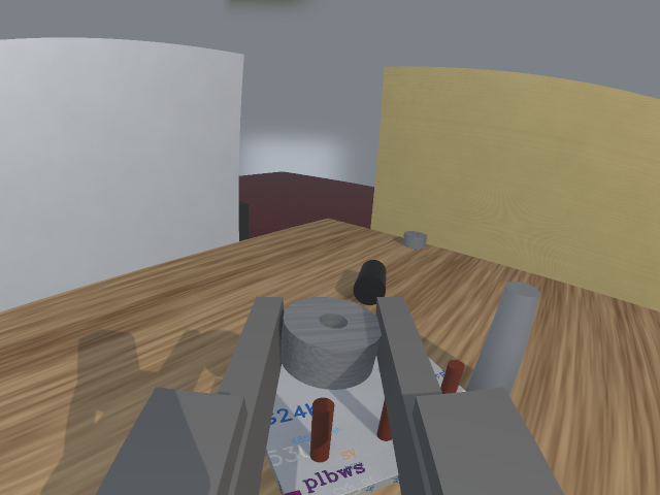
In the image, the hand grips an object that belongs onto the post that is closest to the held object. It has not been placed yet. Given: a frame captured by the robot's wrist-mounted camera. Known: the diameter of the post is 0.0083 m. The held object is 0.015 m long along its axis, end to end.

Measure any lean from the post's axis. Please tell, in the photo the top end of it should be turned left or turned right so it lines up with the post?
left

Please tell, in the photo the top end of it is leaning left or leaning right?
right

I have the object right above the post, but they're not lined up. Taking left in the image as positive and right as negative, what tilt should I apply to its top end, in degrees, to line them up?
4°

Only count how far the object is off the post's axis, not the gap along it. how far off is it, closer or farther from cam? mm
closer, 5 mm

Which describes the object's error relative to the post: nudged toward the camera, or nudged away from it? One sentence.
It's nudged toward the camera.
